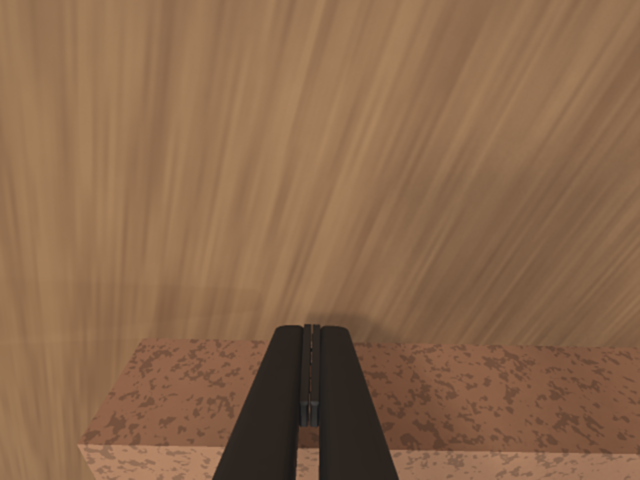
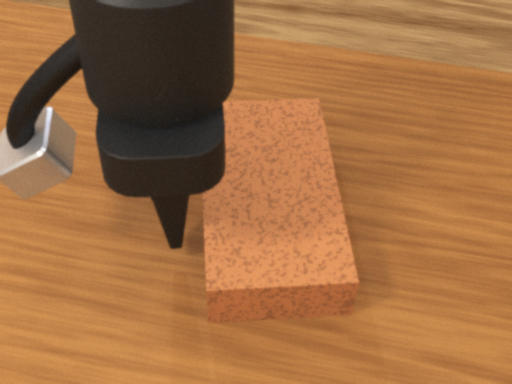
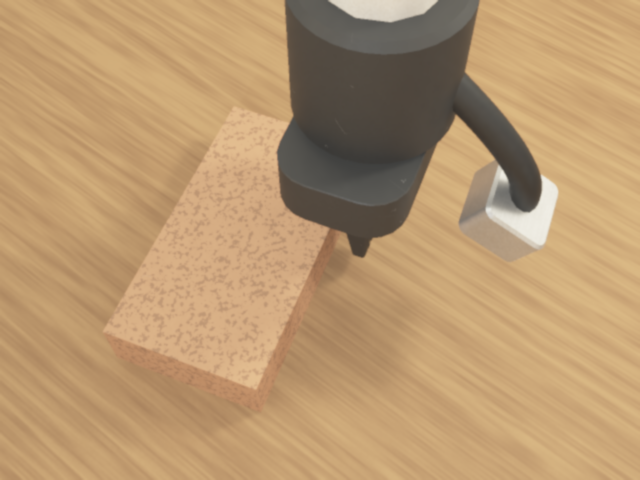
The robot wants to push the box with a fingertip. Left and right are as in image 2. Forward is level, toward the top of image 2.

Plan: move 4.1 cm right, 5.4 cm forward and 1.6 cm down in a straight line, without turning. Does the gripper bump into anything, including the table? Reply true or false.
true
